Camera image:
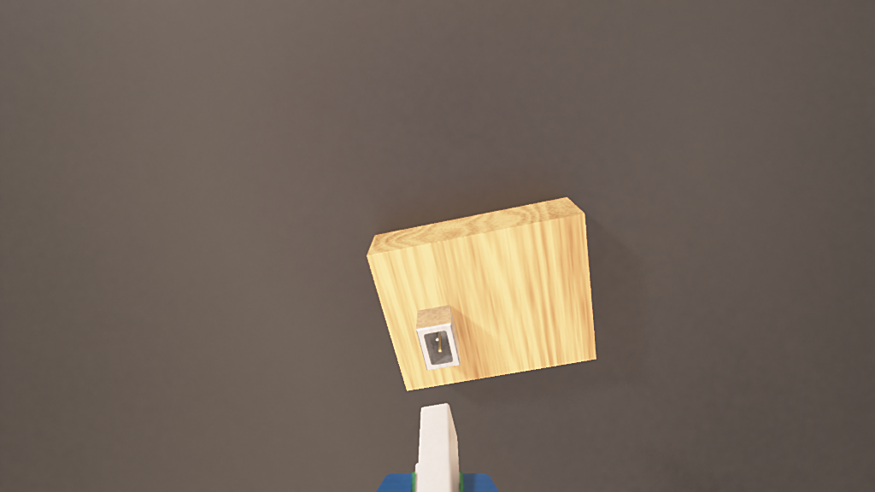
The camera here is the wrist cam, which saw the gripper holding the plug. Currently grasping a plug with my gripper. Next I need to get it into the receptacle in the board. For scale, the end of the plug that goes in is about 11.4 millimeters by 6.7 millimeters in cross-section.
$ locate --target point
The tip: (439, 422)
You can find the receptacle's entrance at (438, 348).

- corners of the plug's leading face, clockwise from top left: (420, 406), (448, 402), (457, 438), (430, 442)
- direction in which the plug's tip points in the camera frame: [0.00, -0.37, 0.93]
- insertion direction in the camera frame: [0.00, -0.37, 0.93]
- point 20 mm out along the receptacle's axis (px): (438, 394)
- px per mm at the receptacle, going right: 3.3
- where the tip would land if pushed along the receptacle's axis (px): (439, 348)
